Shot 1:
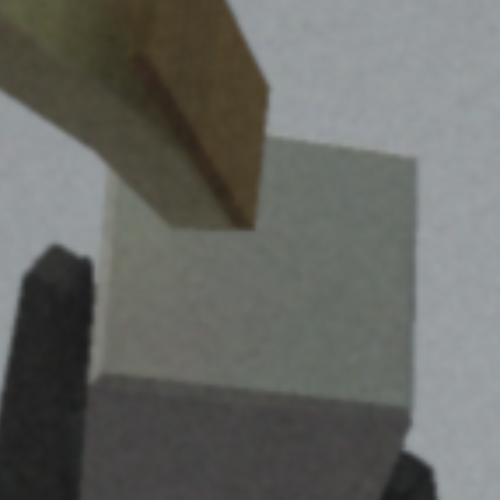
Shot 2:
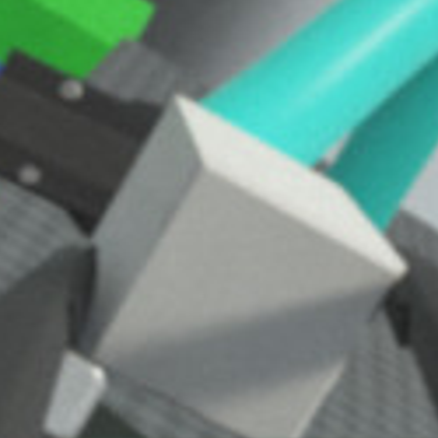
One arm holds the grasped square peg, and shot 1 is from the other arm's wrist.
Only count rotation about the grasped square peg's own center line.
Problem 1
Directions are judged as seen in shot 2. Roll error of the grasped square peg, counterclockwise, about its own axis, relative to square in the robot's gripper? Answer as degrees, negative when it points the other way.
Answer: -31
